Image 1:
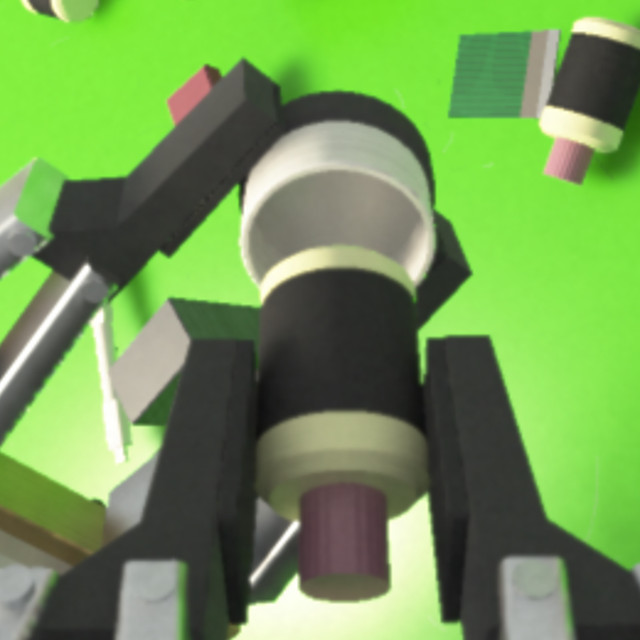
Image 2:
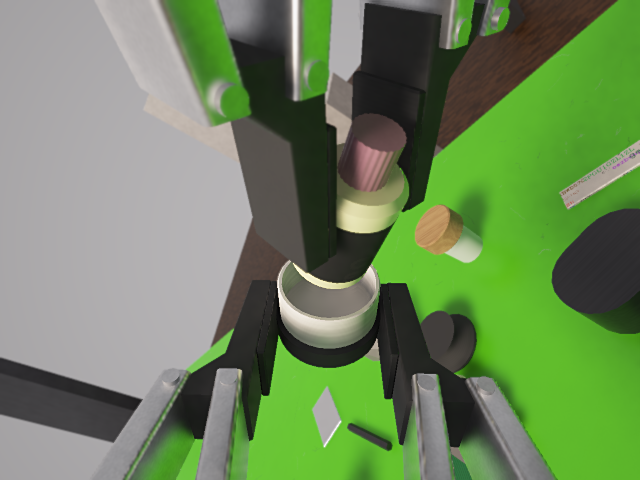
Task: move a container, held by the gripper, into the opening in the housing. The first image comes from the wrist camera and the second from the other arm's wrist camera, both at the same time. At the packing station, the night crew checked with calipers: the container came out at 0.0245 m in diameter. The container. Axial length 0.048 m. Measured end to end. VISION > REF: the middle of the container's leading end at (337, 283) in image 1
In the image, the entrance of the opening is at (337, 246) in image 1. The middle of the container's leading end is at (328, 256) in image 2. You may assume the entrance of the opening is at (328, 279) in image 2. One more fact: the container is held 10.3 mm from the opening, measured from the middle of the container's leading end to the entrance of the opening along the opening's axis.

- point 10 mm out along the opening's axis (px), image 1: (338, 282)
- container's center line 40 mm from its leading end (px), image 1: (343, 525)
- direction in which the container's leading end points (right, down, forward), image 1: [-0.01, -0.79, 0.62]
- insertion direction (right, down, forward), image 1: [0.01, -0.56, 0.83]
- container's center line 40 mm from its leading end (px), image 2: (367, 161)
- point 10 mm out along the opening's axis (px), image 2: (329, 257)
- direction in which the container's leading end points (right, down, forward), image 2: [-0.20, 0.58, 0.79]
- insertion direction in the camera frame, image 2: [0.00, 0.75, 0.66]
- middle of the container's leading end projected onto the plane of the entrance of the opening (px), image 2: (328, 279)
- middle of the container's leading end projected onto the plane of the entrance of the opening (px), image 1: (337, 245)
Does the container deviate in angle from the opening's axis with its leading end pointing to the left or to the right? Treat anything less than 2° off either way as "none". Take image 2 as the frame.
left
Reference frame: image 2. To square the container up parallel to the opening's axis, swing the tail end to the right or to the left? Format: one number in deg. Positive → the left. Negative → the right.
+12
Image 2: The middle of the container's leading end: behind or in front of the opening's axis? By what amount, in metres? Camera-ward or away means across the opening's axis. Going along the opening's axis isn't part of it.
0.0000 m
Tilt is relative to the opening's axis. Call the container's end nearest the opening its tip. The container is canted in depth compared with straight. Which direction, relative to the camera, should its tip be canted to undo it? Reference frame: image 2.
Toward the camera
